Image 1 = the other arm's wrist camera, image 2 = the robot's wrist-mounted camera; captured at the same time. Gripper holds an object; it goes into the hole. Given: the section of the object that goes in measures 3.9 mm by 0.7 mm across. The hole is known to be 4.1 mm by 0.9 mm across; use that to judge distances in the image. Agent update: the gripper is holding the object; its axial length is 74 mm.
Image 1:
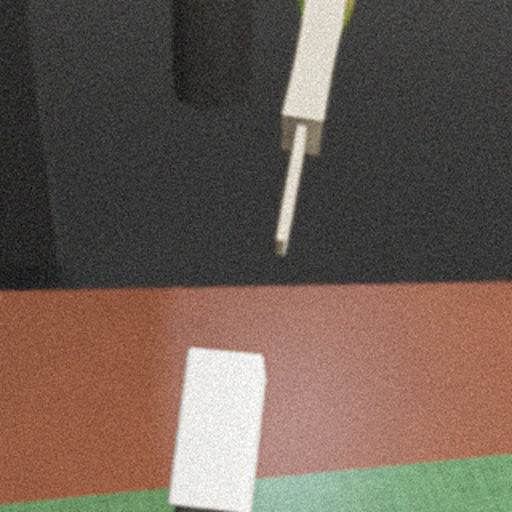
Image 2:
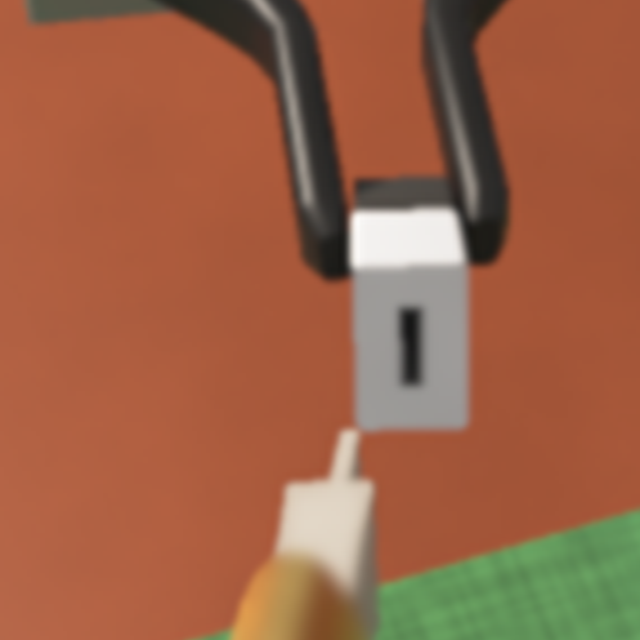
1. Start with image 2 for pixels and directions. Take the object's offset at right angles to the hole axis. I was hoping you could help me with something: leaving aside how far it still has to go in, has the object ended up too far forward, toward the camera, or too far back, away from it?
back
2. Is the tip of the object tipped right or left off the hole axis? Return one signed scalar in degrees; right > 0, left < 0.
4
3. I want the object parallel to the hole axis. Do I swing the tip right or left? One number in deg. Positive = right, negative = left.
-4
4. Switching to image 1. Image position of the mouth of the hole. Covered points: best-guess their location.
(228, 364)
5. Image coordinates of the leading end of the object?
(280, 247)
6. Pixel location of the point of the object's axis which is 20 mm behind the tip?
(316, 54)
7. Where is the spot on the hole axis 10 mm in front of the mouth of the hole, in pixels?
(242, 254)
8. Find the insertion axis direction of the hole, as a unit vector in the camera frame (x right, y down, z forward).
[-0.11, 0.97, -0.20]
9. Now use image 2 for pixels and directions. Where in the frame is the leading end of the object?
(352, 468)
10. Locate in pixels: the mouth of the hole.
(411, 347)
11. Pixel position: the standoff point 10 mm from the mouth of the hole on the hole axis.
(416, 403)
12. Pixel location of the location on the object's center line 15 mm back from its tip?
(327, 585)
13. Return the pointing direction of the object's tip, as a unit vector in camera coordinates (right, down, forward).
[0.04, -0.34, 0.94]
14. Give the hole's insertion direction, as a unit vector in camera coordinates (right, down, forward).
[-0.02, -0.34, 0.94]
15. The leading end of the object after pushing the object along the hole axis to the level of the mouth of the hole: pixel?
(352, 395)
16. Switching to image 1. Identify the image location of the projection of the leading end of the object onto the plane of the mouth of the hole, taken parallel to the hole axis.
(266, 375)
